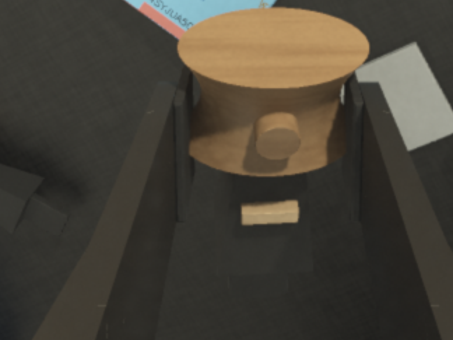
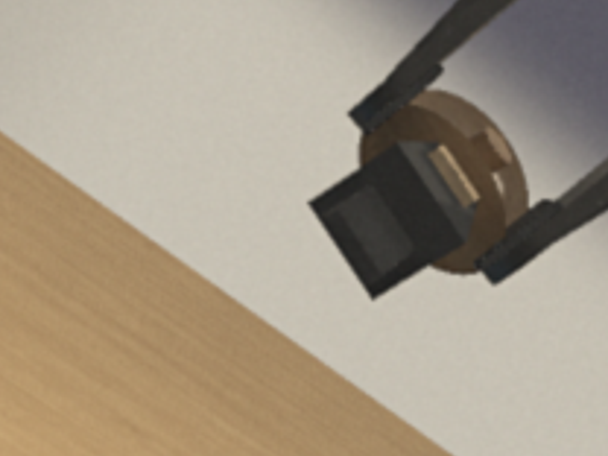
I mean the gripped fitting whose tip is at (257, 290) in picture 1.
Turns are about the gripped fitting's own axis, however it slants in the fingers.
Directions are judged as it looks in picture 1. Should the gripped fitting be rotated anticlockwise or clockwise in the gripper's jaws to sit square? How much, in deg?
clockwise, 6 degrees
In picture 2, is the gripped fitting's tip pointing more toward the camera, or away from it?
toward
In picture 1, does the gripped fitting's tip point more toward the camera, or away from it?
away
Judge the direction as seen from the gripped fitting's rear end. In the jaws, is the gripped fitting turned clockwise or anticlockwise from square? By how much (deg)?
anticlockwise, 6 degrees
